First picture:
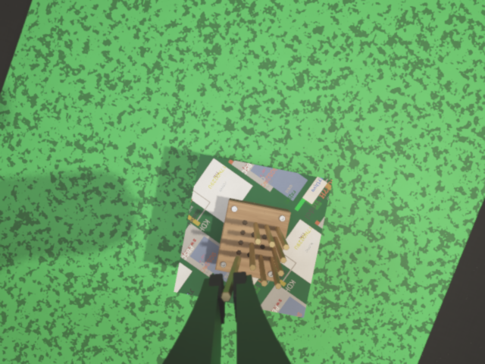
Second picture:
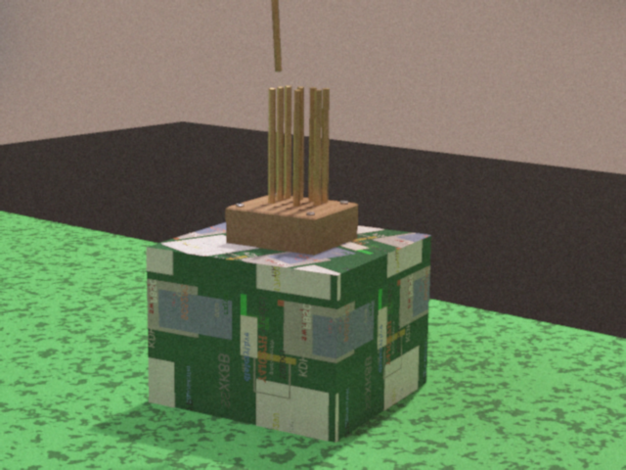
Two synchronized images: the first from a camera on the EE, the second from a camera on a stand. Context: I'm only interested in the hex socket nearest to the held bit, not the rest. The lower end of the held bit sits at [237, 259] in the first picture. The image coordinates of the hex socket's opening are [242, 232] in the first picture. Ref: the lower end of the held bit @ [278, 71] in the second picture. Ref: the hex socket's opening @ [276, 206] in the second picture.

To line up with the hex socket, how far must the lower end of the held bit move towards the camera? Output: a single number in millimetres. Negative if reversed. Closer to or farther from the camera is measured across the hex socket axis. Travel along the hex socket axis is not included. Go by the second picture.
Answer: -2.1

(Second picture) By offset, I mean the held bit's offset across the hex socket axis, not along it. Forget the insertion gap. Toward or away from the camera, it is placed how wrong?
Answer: Too much toward the camera

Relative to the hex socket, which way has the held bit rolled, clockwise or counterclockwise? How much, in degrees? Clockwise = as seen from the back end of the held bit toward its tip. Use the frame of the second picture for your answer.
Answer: Hard to tell from this view: probably between 1° counterclockwise and 46° counterclockwise. A closer look or another angle would help.

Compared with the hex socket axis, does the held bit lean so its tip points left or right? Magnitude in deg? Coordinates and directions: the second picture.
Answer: 3° right

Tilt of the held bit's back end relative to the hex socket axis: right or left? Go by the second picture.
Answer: left

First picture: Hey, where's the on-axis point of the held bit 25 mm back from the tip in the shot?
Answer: [234, 270]

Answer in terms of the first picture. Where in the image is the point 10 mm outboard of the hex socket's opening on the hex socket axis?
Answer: [242, 235]

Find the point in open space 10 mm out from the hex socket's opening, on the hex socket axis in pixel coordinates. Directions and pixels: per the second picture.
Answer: [276, 188]

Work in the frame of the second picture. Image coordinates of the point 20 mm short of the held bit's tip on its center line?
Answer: [276, 31]

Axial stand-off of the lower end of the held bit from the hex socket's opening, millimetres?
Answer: 70.5 mm

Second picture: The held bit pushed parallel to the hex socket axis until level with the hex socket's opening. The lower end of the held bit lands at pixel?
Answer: [277, 207]

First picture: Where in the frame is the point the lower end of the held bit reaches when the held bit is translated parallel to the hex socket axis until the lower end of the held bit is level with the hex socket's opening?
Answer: [240, 234]

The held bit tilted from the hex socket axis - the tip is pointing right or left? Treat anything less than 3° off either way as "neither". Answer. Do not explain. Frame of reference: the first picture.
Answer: neither

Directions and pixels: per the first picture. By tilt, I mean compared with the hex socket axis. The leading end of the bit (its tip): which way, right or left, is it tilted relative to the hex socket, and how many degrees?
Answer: Right, 2°

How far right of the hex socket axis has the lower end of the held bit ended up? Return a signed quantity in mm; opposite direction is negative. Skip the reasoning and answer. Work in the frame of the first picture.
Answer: -1.6

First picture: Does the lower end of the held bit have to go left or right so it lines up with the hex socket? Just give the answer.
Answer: right
